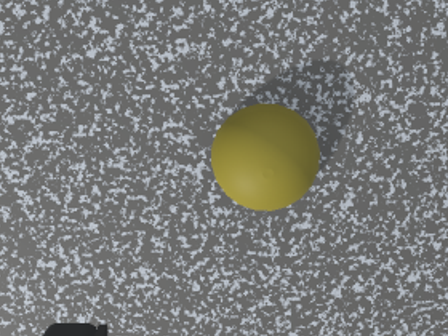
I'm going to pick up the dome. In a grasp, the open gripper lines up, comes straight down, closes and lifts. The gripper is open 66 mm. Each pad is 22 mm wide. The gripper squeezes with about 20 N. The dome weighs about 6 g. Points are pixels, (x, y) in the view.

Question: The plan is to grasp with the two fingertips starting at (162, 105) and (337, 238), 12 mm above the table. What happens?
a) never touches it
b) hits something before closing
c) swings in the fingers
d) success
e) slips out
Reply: e
